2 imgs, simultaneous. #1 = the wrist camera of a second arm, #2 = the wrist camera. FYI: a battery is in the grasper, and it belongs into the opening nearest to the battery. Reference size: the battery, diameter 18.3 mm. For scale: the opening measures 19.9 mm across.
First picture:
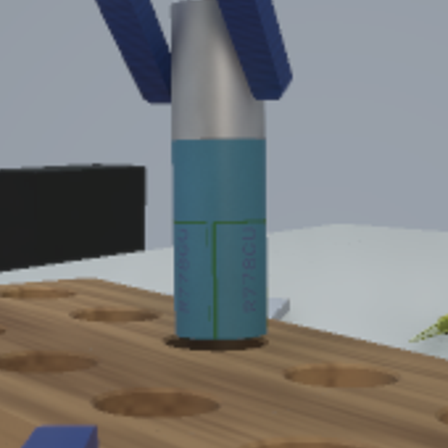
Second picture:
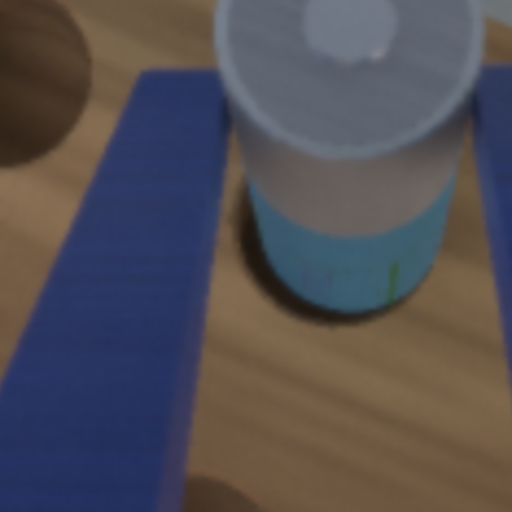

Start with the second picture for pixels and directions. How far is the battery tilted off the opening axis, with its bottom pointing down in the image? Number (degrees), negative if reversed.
+1.1

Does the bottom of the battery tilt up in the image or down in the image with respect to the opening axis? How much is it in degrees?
Down, 1.1°

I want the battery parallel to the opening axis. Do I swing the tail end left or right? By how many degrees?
Right, 2.8°
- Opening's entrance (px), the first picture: (215, 341)
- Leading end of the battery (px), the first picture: (221, 334)
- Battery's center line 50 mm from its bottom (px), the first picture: (218, 79)
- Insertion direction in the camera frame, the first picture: [-0.03, 0.98, 0.17]
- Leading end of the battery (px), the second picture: (351, 220)
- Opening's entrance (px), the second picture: (336, 222)
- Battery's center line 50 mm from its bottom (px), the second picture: (350, 85)
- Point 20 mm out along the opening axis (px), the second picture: (344, 182)
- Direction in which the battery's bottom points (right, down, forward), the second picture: [-0.01, 0.34, 0.94]
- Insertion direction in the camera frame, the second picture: [-0.05, 0.33, 0.94]
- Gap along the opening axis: 1 mm
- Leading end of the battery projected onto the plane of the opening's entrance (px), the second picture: (351, 223)
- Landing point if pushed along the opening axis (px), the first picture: (221, 341)
